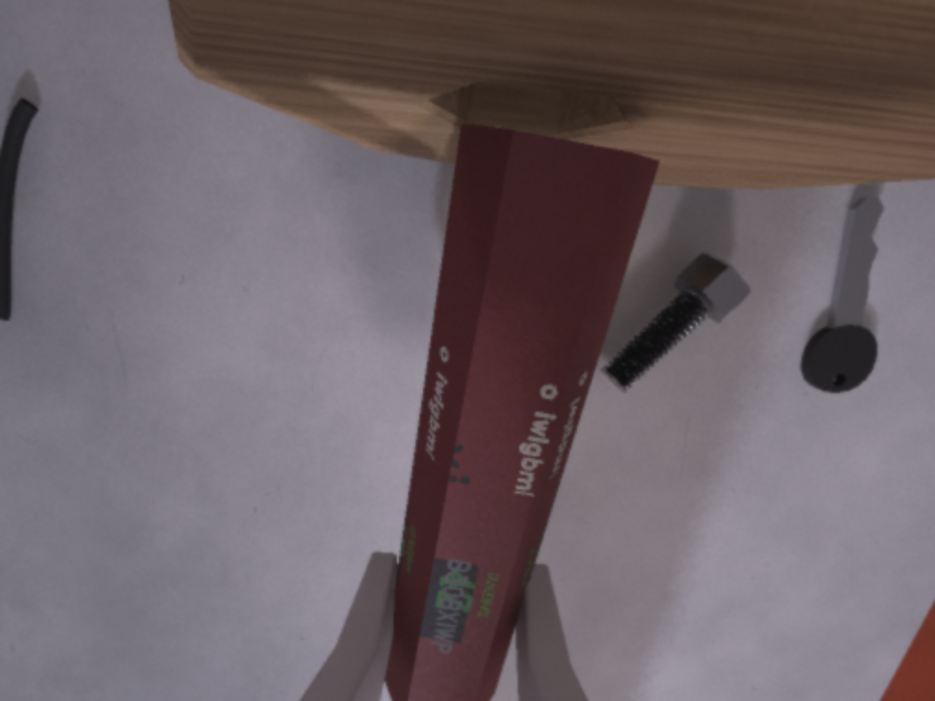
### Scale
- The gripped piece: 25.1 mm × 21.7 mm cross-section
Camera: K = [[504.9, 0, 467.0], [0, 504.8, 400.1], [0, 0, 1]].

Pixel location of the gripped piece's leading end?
x=561, y=141

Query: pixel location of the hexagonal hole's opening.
x=526, y=116

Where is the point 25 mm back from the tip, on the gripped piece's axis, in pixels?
x=518, y=331

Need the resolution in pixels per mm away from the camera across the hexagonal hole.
1.9

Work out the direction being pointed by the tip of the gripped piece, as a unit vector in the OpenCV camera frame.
[0.17, -0.88, -0.45]

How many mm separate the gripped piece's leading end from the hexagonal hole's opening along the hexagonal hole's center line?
4.2 mm

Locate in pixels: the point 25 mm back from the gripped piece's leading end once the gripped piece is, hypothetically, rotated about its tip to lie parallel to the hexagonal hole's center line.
x=536, y=341

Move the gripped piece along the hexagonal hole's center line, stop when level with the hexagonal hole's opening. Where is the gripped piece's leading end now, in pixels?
x=565, y=103

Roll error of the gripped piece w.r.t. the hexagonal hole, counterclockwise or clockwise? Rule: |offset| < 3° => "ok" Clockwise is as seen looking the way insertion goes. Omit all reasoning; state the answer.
Counterclockwise

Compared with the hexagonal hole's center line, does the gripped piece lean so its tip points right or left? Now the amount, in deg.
6° right

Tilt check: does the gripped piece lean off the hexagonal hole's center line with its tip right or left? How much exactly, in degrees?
6° right

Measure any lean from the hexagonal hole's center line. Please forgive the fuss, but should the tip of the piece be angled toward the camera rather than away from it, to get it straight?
No

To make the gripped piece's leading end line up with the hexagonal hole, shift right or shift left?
Left

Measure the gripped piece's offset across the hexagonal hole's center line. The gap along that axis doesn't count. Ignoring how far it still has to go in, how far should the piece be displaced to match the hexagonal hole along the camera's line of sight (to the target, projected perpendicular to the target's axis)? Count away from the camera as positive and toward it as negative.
+7.3 mm

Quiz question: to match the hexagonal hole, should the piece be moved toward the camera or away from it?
Away from it
